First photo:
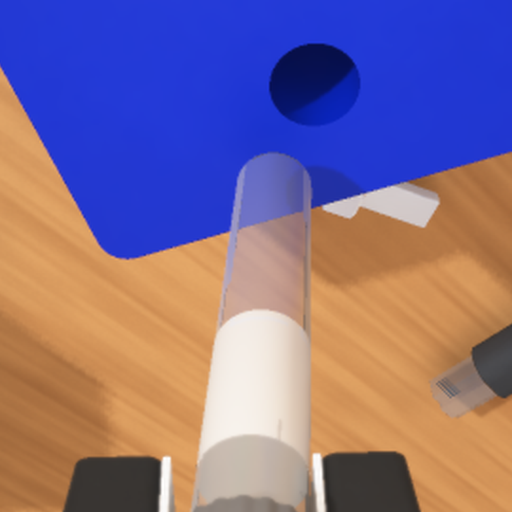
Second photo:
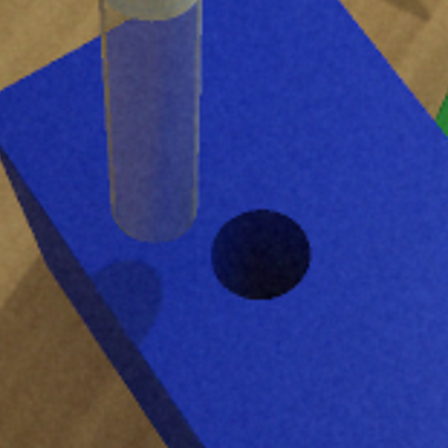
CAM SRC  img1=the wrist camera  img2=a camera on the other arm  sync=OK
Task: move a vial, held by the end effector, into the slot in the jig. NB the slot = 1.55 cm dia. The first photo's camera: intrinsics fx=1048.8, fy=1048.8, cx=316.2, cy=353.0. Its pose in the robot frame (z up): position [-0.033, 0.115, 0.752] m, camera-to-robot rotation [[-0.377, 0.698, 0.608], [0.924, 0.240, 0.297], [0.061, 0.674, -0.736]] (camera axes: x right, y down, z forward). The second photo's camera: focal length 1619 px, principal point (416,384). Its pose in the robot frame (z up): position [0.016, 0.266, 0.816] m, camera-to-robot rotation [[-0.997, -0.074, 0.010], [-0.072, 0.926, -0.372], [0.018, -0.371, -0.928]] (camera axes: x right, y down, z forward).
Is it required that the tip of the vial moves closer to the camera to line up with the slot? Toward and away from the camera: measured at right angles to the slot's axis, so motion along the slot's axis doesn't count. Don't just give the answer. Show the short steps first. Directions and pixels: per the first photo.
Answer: The first photo: leading end at (274,184), slot at (314,85)
The second photo: leading end at (154,209), slot at (260,254)
Let g be the gap along the axis, d the offset away from the first photo's camera, and s the offset to the right in the first photo
s ≈ -8.4 mm
In the first photo it looks 15.5 mm out along the axis: 0.48 g + 0.88 d + 0.04 s = 15.5
In the second photo it looks 8.9 mm out along the axis: 0.45 g - 0.18 d - 0.88 s = 8.9
Solving: g = 8.7 mm, d = 13.3 mm
Answer: yes

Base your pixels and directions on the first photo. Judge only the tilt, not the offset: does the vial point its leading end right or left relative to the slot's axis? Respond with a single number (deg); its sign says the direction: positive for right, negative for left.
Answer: 3

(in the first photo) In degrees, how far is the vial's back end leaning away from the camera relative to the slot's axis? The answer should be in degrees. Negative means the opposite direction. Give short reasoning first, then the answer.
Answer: If it were straight, the vial would be seen about 33° from end-on
It's seen about 25° from end-on
Its back end leans 33 - 25 = 8° closer to the camera, so its leading end points farther from the camera
Answer: -8

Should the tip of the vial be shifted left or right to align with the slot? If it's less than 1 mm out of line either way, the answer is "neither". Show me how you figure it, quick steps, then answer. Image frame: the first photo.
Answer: Leading end at (274,184), slot at (314,85)
Gap along the axis ≈ 8.8 mm
Pushed straight in, it lands at (272,157)
Its miss has a component of 48.1 px left
Scale that way ≈ 5.75 px/mm
Offset = 48.1 / 5.75 = 8.4 mm
Answer: right
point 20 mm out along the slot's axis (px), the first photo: (322,148)
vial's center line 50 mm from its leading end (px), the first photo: (262,348)
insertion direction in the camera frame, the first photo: [-0.06, -0.67, 0.74]
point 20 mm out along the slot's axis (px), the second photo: (250,191)
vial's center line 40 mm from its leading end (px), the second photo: (151,36)
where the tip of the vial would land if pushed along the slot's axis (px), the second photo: (161,236)

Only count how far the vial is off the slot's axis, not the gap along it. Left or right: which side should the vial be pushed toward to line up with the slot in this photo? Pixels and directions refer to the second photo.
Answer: right
